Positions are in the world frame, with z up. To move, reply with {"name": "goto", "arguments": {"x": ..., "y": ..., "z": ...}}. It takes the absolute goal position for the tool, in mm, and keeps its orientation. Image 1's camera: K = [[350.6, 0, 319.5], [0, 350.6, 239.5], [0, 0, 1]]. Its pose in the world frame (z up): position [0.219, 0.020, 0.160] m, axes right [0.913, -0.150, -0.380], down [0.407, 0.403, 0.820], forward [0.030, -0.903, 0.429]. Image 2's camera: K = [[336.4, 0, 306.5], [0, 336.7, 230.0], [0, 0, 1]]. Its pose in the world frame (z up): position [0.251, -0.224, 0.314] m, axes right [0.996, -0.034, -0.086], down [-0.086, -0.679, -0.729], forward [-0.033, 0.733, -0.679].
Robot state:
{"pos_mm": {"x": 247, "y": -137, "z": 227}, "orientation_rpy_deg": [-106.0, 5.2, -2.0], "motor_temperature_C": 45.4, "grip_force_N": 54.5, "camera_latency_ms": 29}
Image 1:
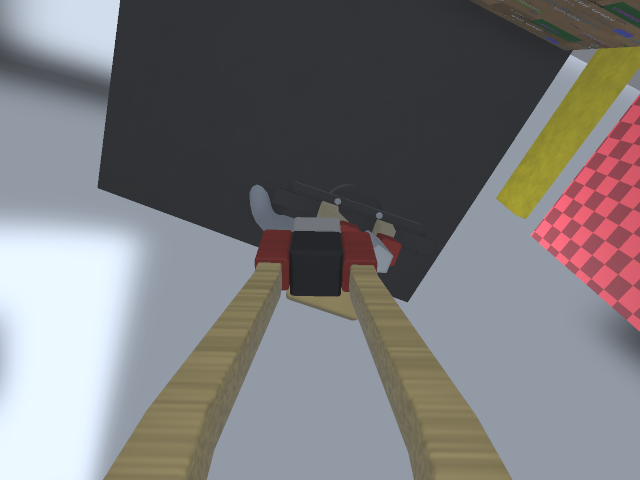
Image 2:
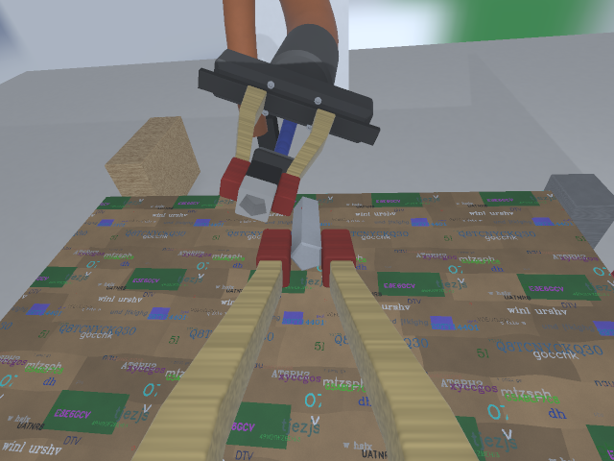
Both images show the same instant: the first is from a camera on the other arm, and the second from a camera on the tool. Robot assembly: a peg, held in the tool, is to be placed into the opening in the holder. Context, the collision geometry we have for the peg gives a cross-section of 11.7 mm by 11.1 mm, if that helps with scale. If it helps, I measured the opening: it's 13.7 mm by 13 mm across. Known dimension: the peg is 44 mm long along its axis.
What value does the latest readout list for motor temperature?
45.4 C
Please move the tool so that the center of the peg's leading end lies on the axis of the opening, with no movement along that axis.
{"name": "goto", "arguments": {"x": 221, "y": -133, "z": 226}}
